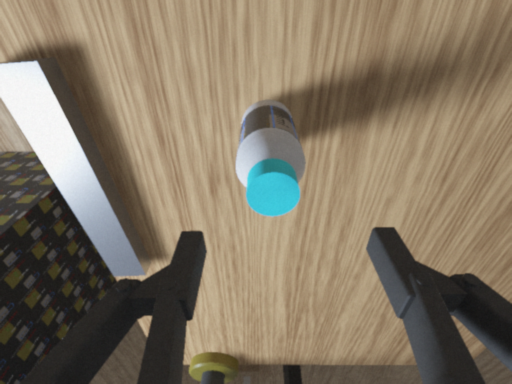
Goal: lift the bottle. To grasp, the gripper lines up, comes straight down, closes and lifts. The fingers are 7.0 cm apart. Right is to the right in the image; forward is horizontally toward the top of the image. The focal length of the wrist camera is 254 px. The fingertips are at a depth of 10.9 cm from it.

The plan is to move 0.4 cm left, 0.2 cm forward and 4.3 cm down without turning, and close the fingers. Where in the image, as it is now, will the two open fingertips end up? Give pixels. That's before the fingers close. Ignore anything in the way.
[209, 182] and [333, 179]

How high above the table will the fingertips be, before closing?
8.4 cm

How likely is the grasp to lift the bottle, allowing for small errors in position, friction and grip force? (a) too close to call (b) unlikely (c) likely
c

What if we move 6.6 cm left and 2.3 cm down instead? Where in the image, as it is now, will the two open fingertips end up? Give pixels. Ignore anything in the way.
[82, 207] and [219, 204]

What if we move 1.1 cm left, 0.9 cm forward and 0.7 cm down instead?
[180, 215] and [341, 211]

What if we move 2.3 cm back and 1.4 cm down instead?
[214, 252] and [347, 250]

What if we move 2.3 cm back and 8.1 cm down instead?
[227, 182] and [321, 180]

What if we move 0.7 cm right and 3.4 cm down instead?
[228, 195] and [358, 192]

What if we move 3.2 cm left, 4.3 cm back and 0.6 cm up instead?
[150, 309] and [287, 307]

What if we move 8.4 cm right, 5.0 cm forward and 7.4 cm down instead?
[368, 80] and [496, 76]

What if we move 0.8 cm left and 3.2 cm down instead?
[200, 197] and [332, 194]
